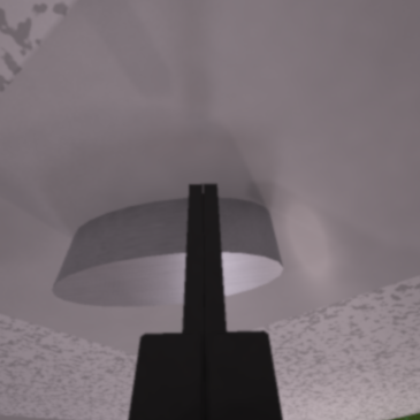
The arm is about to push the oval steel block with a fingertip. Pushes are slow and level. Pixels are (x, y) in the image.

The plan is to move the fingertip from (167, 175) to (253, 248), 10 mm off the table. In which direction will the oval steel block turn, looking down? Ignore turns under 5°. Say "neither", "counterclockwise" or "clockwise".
clockwise
